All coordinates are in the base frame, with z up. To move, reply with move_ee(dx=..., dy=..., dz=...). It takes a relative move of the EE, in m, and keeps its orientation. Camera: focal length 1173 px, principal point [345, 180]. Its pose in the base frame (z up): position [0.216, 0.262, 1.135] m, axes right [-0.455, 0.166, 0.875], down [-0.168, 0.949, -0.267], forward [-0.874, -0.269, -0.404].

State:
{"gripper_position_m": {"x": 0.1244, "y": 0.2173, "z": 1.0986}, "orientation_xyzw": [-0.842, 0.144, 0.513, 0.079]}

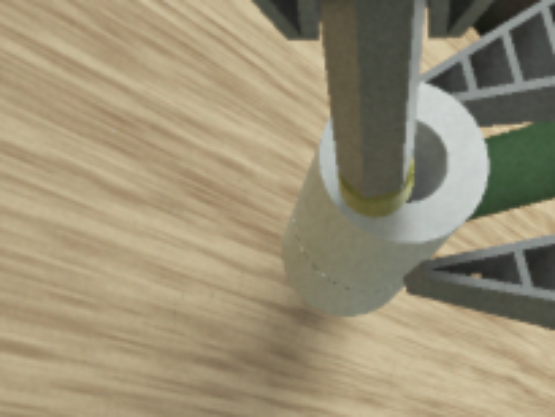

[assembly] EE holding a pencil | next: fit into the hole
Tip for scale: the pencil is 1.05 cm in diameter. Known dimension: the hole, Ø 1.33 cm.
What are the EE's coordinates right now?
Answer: {"x": 0.1244, "y": 0.2173, "z": 1.0986}

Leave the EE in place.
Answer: move_ee(dx=0.0000, dy=0.0000, dz=0.0000)

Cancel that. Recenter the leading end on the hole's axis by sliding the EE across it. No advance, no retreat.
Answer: move_ee(dx=-0.0035, dy=-0.0043, dz=0.0048)

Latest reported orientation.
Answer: [-0.842, 0.144, 0.513, 0.079]
